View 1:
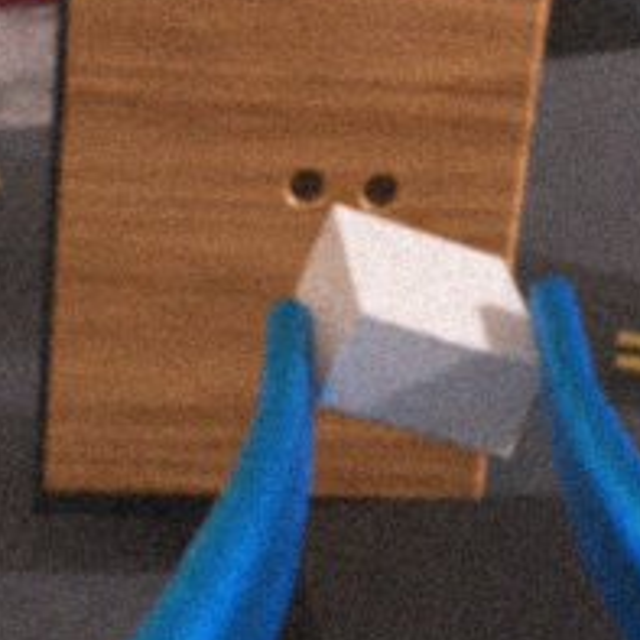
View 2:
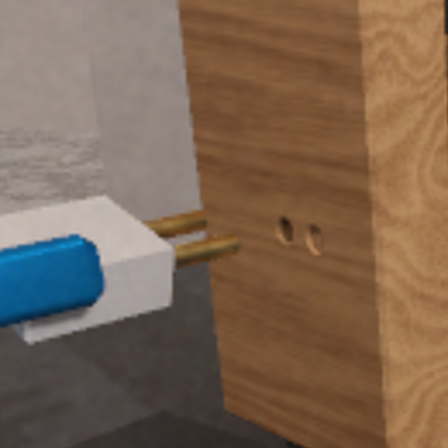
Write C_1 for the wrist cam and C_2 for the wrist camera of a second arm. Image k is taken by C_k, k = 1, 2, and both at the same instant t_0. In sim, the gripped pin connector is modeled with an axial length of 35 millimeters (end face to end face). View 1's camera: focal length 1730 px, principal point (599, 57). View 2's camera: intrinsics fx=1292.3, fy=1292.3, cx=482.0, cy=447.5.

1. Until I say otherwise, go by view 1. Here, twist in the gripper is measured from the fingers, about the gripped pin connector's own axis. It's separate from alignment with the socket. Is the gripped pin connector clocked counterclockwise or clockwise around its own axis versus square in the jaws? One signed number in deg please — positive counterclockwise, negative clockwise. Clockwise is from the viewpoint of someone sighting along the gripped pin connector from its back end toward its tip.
-27
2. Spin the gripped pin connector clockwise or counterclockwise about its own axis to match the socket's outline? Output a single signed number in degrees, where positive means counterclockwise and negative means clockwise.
+17
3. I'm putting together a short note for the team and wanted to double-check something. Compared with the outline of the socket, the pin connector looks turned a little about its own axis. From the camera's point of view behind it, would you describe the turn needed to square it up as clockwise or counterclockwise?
Counterclockwise
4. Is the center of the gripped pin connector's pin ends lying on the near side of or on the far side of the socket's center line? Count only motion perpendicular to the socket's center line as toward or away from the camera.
near side
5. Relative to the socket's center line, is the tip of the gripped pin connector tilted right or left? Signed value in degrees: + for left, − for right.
+3
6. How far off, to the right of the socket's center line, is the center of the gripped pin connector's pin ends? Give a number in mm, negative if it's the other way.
+3.6
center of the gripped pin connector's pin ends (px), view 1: (382, 217)
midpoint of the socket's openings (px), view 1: (343, 191)
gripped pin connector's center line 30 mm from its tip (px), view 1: (426, 356)
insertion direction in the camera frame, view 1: [-0.18, -0.31, 0.93]
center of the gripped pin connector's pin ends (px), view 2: (216, 231)
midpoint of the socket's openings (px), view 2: (299, 235)
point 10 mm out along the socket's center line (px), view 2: (246, 247)
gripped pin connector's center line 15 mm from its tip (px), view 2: (128, 252)
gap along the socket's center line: 16.6 mm
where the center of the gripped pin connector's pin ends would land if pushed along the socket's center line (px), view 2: (307, 211)
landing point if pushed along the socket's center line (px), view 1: (372, 157)
